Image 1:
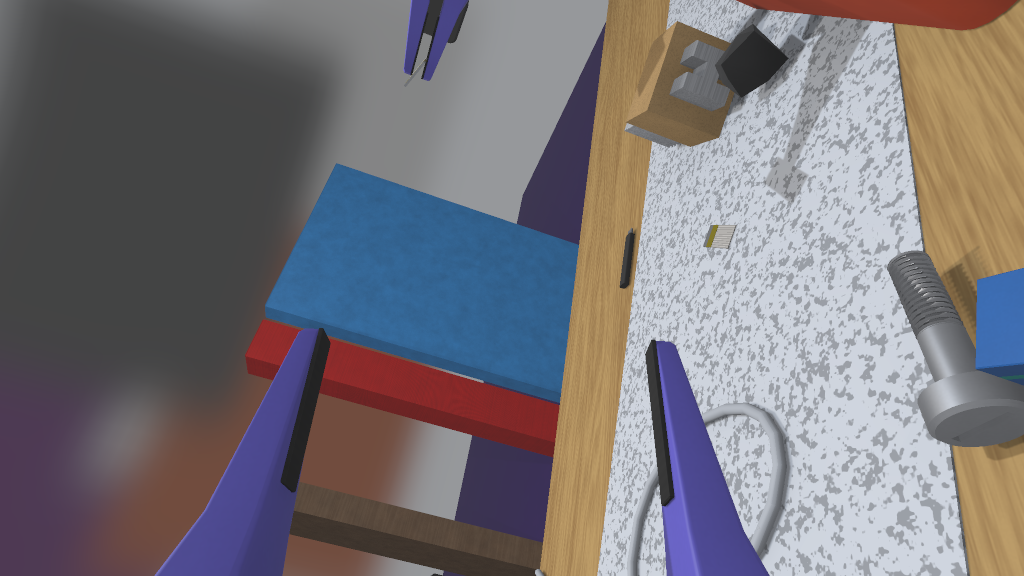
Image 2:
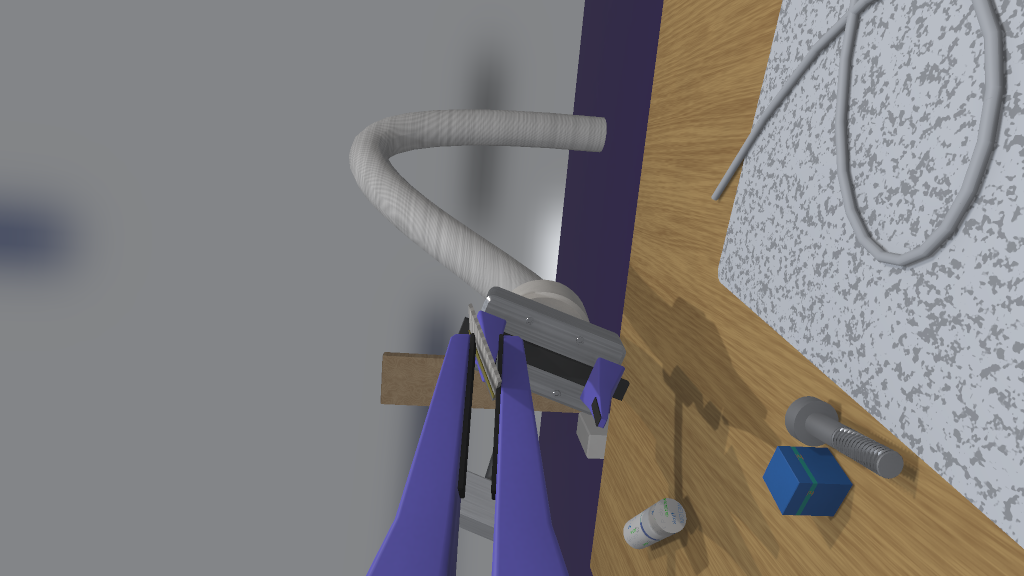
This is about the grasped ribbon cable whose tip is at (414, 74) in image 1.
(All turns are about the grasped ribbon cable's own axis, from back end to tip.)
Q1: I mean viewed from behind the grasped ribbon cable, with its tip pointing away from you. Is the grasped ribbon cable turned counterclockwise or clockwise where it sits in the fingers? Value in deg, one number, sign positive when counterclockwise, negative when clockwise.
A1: 24
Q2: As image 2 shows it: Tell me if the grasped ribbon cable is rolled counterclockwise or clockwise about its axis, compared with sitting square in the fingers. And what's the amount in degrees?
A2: Counterclockwise, 24°
